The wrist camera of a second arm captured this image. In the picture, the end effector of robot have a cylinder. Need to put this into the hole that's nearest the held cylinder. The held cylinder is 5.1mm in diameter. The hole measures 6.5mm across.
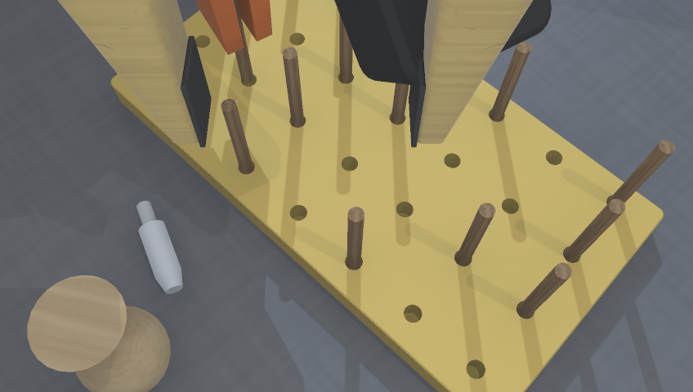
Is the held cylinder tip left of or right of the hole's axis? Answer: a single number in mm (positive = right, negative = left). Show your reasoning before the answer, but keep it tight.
Leading end at [247, 78], hole at [248, 79]
Gap along the axis ≈ 0.2 mm
Pushed straight in, it lands at [247, 78]
Its miss has a component of 0.8 px left
Scale that way ≈ 2.45 px/mm
Offset = 0.8 / 2.45 = 0.3 mm
So: -0.3
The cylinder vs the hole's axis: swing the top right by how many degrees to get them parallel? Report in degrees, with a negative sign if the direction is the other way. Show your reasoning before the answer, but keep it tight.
Leading end at [247, 78]
10 mm back along its center line: [244, 63]
If it were straight, that would be at [244, 63]
The difference has a component of 0.0 px left
At about 2.53 px/mm, that's 0.0 / 2.53 = 0.0 mm
Its top leans asin(0.0 / 10) = 0° that way
So: 0
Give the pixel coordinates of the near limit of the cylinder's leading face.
[248, 83]
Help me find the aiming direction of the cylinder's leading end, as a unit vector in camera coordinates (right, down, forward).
[-0.01, 0.41, 0.91]
